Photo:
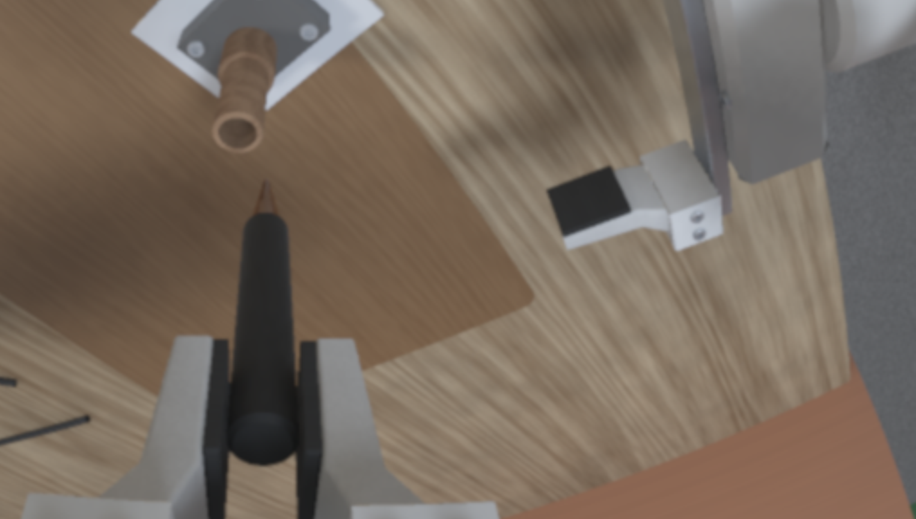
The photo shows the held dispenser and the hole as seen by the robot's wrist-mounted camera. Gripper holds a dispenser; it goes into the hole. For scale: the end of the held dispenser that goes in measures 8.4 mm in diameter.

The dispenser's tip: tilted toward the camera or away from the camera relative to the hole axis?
away
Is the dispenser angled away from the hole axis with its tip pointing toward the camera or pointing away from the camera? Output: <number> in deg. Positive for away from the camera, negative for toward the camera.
+20
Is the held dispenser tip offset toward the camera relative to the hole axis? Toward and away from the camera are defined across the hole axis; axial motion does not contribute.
yes
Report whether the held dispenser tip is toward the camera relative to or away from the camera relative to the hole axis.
toward
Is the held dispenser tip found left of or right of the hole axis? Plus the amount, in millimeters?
10.0 mm right
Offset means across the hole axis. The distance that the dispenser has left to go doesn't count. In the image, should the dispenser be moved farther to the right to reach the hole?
No
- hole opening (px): (237, 133)
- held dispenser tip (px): (266, 182)
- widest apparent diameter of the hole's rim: 39 px
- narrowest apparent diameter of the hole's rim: 31 px
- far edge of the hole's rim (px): (236, 148)
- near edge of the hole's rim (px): (239, 117)
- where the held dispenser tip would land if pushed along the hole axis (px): (271, 128)
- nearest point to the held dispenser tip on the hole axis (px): (229, 187)
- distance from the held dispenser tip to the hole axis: 10.6 mm
